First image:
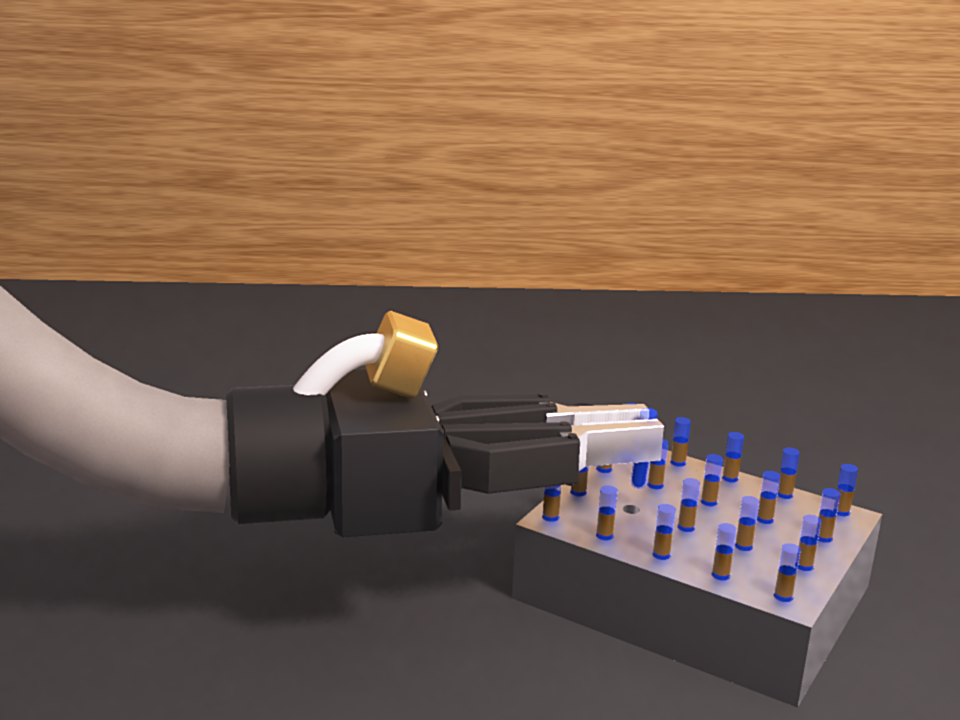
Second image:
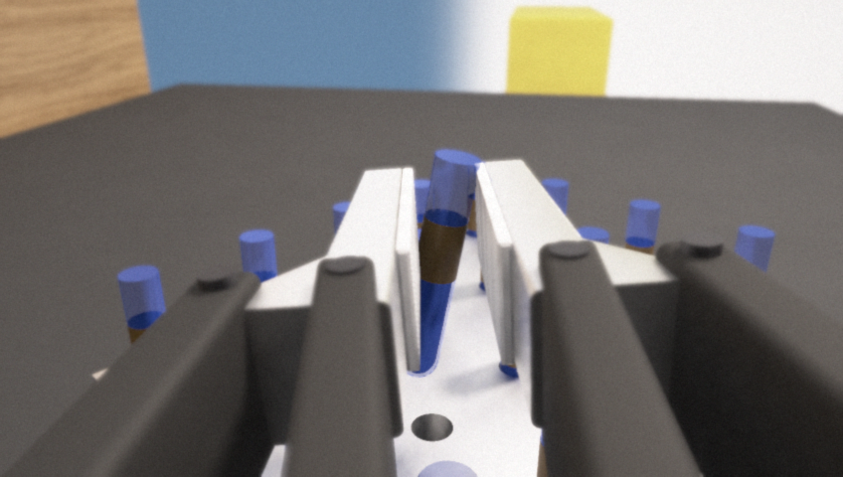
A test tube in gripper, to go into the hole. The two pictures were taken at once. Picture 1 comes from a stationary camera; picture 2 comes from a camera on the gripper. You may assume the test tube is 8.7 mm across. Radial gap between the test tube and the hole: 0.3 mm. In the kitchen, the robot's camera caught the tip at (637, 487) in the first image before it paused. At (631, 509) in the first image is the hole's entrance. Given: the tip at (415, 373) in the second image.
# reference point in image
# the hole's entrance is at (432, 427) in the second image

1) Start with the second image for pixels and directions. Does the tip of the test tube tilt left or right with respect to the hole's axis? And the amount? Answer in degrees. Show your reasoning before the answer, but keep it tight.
Tip at (415, 373)
30 mm back along its center line: (440, 248)
If it were straight, that would be at (415, 245)
The difference has a component of 24.8 px right
At about 5.07 px/mm, that's 24.8 / 5.07 = 4.9 mm
Its top leans asin(4.9 / 30) = 9° that way, so its tip points left
=> left, 9°
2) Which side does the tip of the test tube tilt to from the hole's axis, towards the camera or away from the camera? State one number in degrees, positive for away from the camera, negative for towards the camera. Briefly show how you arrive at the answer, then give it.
Tip at (415, 373)
30 mm back along its center line: (440, 248)
If it were straight, that would be at (415, 245)
The difference has a component of 1.2 px towards the camera
At about 2.0 px/mm, that's 1.2 / 2.0 = 0.6 mm
Its top leans asin(0.6 / 30) = 1° that way, so its tip points away from the camera
=> 1
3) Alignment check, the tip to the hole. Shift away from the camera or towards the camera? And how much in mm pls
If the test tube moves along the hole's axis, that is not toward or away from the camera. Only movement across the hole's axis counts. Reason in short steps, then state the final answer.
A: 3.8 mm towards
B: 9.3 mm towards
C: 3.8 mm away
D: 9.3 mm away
The second image: tip at (415, 373), hole at (432, 427)
The first image: tip at (637, 487), hole at (631, 509)
Let g be the gap along the axis, d the offset away from the second image's camera, and s the offset to the right in the second image
s ≈ -3.6 mm
In the second image it looks 11.1 mm out along the axis: 0.78 g + 0.63 d + 0.01 s = 11.1
In the first image it looks 2.3 mm across the axis (right is positive): 0.94 d + 0.35 s = 2.3
Solving: g = 11.2 mm, d = 3.8 mm
=> A
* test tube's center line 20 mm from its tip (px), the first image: (642, 457)
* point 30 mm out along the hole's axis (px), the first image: (636, 459)
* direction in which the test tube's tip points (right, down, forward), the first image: [-0.05, 0.83, 0.55]
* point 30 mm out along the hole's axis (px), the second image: (433, 305)
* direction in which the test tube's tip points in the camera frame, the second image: [-0.17, 0.90, 0.40]
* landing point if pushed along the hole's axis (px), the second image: (415, 415)
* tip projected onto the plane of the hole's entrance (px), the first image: (635, 505)
